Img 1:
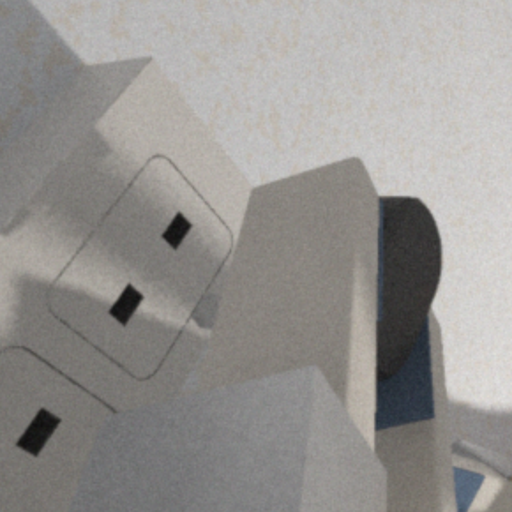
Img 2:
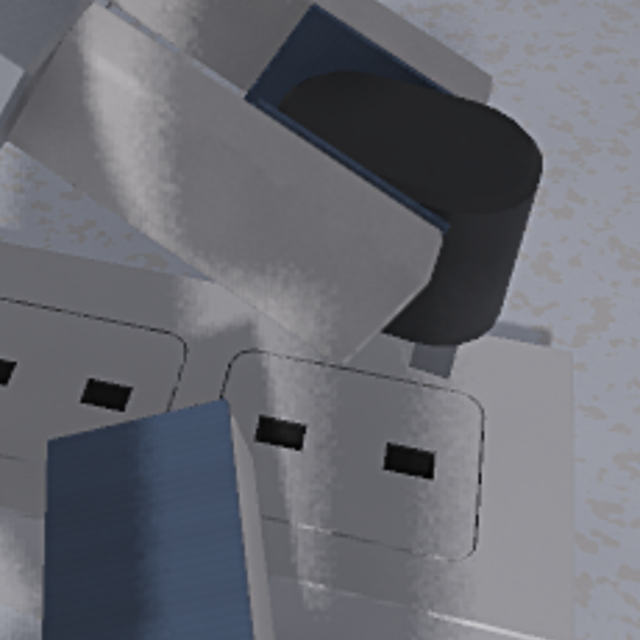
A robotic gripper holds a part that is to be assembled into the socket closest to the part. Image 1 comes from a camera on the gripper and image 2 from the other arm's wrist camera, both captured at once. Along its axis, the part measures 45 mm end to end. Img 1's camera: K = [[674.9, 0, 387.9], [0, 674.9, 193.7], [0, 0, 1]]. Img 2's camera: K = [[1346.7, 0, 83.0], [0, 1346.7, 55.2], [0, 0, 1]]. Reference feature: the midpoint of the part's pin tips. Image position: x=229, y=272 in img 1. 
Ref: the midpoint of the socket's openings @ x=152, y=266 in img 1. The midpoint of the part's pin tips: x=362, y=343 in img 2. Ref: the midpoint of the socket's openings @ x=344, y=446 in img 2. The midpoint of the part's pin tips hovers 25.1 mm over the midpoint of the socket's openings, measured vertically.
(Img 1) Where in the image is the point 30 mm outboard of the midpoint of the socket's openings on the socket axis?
x=243, y=275
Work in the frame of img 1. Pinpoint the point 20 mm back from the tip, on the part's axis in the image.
x=302, y=277
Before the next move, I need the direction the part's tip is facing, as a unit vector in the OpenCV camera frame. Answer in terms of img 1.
[-0.88, 0.00, 0.48]
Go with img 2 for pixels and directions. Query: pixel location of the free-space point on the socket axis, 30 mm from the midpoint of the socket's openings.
x=362, y=320
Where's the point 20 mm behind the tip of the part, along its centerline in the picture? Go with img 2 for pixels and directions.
x=381, y=255
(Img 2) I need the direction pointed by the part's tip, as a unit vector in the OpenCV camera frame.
[-0.02, 0.80, 0.60]
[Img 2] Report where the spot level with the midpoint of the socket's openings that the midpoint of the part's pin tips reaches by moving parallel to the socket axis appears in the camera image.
x=347, y=448
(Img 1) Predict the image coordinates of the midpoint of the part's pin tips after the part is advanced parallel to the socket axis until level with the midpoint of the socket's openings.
x=154, y=264
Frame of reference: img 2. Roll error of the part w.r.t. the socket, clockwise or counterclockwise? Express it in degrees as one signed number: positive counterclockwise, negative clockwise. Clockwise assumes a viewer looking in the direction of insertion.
-7
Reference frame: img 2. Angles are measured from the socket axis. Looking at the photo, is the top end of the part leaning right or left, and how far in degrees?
Right, 3°
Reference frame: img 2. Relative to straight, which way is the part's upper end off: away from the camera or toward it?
Its upper end is off toward the camera.
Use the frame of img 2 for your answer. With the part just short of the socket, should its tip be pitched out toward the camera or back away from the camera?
Out toward the camera
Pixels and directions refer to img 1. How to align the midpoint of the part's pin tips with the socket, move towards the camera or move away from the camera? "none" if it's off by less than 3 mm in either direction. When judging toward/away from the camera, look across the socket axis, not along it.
none
